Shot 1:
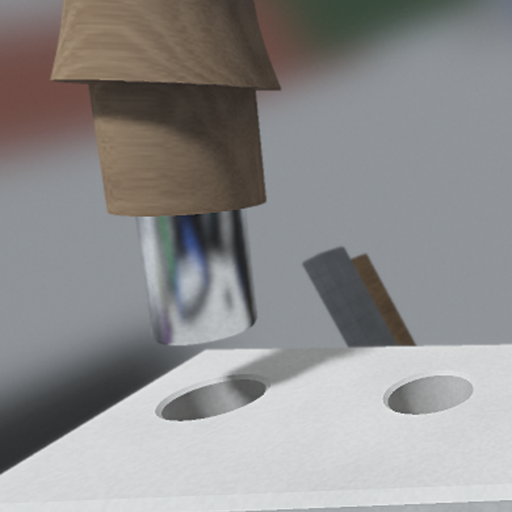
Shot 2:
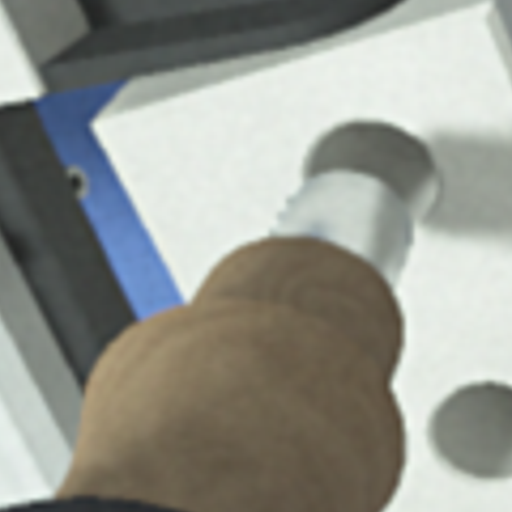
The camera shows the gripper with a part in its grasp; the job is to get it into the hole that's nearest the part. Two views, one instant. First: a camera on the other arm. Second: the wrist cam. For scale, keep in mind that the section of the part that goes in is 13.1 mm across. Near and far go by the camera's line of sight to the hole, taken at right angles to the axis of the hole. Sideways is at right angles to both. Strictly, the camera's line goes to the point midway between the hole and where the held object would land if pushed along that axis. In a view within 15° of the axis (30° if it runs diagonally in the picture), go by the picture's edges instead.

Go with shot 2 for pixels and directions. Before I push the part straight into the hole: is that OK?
Yes. It's lined up and straight, so guide it straight in.
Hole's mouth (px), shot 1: (215, 395)
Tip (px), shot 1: (207, 328)
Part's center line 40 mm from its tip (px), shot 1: (176, 69)
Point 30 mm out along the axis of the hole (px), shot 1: (193, 213)
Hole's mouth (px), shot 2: (372, 179)
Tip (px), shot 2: (348, 227)
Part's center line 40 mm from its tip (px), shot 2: (238, 453)
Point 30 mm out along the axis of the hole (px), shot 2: (304, 319)
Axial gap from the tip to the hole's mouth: 11 mm
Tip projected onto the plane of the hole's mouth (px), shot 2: (372, 179)
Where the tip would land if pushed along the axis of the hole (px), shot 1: (215, 395)
